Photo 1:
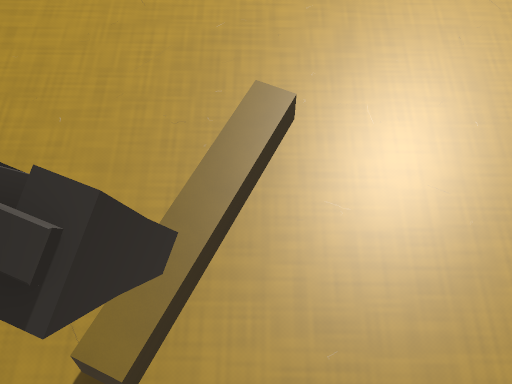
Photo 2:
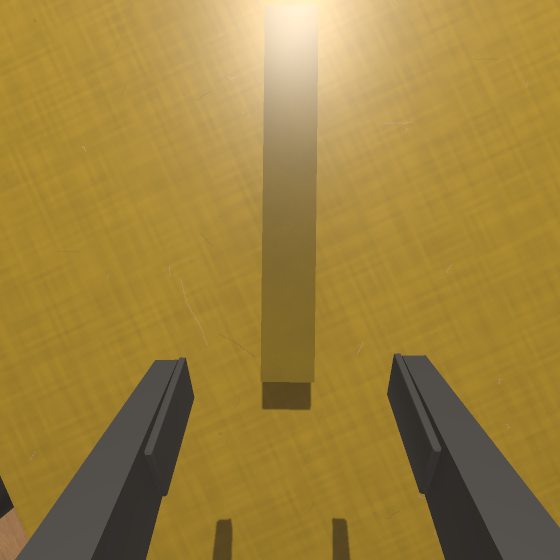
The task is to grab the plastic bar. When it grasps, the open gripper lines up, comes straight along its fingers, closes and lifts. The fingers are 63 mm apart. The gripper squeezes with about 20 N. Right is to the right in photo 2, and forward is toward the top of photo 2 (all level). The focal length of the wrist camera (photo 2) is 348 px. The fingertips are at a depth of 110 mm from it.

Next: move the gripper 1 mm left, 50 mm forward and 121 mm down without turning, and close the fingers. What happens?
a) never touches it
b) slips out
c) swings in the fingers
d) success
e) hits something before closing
d

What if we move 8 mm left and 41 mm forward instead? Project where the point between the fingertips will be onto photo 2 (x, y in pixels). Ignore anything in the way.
(264, 246)

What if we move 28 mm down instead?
(289, 356)

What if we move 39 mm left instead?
(166, 375)

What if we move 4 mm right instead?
(303, 375)
